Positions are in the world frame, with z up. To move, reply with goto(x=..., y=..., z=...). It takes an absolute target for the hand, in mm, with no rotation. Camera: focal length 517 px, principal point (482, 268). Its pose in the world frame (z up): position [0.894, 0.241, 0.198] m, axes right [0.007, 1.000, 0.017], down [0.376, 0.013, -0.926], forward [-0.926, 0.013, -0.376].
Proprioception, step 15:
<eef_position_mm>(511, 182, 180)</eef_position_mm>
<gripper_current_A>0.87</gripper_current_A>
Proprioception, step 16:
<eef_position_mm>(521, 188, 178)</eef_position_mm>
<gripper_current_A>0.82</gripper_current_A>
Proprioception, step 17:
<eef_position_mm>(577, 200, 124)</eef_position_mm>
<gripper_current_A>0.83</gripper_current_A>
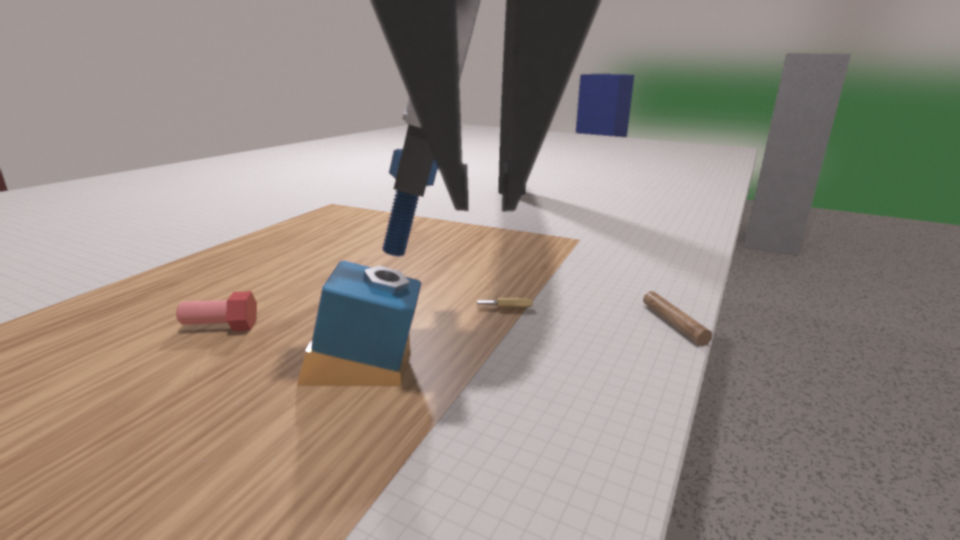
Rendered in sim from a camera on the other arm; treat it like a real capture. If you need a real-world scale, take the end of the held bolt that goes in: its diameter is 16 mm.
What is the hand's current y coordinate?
200
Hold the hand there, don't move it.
goto(x=577, y=200, z=124)
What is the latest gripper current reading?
0.83 A
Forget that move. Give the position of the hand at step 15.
(511, 182, 180)
